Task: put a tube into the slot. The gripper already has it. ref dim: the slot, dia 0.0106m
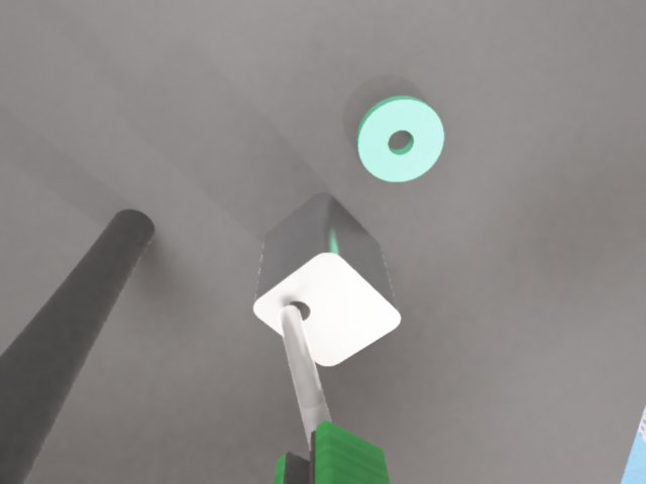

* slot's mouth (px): (296, 311)
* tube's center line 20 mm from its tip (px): (300, 358)
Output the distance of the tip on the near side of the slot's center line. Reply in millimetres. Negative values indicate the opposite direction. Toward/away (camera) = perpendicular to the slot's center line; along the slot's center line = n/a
2.0
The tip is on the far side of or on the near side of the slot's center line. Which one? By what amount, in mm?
near side, 2.0 mm
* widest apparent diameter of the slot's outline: 28 px
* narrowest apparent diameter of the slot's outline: 22 px
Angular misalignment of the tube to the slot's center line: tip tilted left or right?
left
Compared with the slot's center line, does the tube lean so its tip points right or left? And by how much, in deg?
left, 14 degrees
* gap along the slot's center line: 2.7 mm
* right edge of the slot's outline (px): (310, 312)
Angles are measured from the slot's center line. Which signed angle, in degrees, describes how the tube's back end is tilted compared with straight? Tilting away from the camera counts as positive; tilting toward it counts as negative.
+10°
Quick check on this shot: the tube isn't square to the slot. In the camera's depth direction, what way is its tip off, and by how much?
Toward the camera, 10°
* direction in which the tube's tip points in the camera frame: [-0.26, -0.64, 0.72]
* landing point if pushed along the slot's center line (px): (288, 307)
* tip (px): (288, 312)
